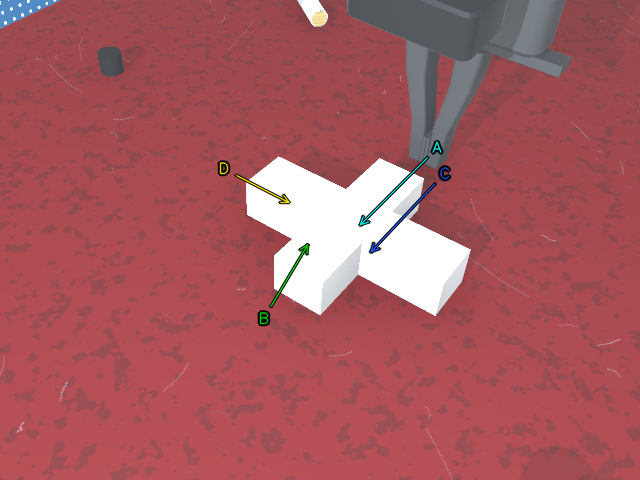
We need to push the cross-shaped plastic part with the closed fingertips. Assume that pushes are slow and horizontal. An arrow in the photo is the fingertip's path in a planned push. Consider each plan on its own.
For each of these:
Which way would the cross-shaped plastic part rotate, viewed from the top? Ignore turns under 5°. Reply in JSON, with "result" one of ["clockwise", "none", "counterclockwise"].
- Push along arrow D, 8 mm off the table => {"result": "none"}
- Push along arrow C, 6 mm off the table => {"result": "clockwise"}
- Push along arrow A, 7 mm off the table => {"result": "none"}
